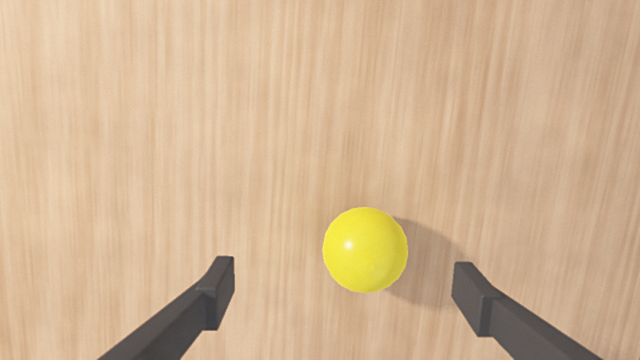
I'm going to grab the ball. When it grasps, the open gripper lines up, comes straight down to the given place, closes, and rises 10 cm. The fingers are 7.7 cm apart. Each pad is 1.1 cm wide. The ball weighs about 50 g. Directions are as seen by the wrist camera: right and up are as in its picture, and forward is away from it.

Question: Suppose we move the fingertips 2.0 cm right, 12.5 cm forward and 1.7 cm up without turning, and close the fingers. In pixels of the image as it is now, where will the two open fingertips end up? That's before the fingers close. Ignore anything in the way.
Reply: (305, 204) and (421, 207)

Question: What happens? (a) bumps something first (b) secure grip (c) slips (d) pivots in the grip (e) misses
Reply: c

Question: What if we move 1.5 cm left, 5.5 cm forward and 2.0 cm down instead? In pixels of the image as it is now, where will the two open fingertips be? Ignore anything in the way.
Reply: (226, 289) and (384, 293)

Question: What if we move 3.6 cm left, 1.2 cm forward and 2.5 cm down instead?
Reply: (149, 331) and (349, 336)
